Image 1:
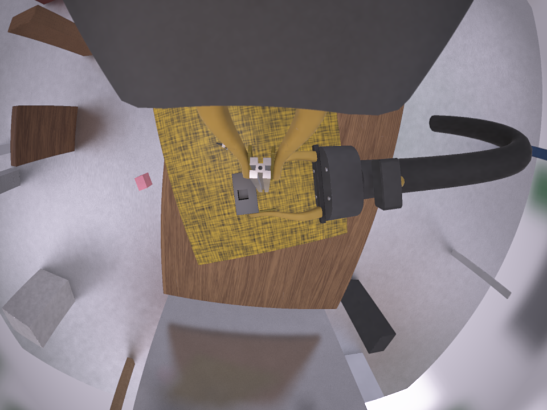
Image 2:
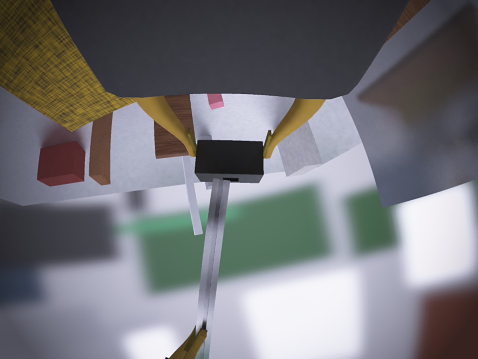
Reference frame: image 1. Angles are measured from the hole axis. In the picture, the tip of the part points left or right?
right

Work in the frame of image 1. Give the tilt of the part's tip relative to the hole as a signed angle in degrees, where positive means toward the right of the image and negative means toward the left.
+4°

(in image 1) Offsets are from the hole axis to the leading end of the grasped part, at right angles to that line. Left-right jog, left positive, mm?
22.2 mm

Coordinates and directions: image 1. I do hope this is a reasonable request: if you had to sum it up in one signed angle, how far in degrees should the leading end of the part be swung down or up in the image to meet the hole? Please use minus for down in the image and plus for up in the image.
+6°

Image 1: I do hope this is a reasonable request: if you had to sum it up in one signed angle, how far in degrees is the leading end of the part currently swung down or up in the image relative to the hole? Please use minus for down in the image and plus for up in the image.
-6°

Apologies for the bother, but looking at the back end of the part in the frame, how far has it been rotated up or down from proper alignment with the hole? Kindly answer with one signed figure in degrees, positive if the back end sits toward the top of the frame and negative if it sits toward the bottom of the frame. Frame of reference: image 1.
+6°

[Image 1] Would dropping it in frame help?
Yes

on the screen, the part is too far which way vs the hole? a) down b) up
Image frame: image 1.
b

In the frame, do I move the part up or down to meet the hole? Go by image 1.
down
